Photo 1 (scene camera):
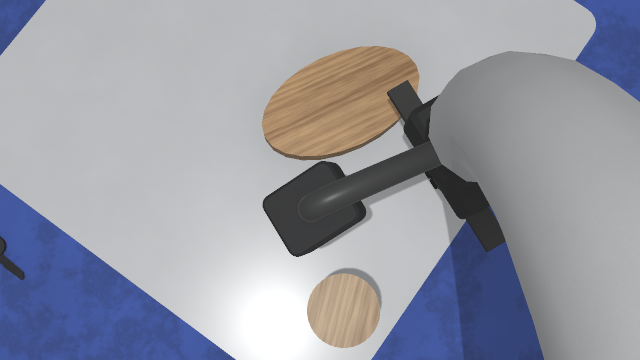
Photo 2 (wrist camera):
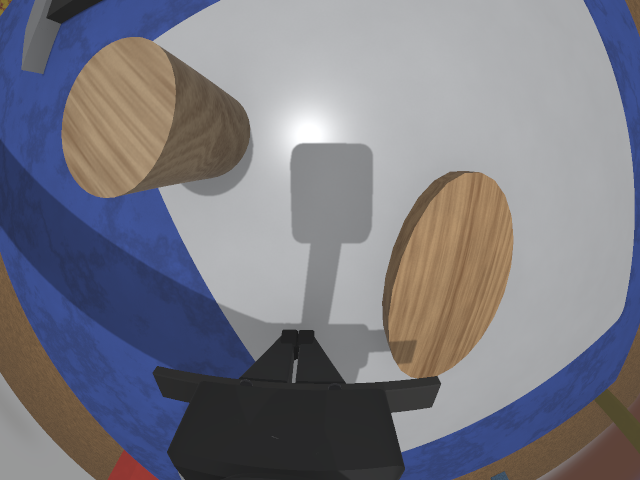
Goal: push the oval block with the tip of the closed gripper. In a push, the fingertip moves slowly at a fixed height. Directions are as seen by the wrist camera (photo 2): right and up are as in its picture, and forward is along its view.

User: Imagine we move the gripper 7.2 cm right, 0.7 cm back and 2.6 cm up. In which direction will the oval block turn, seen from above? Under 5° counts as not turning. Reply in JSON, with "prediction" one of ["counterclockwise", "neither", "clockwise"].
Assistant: {"prediction": "neither"}
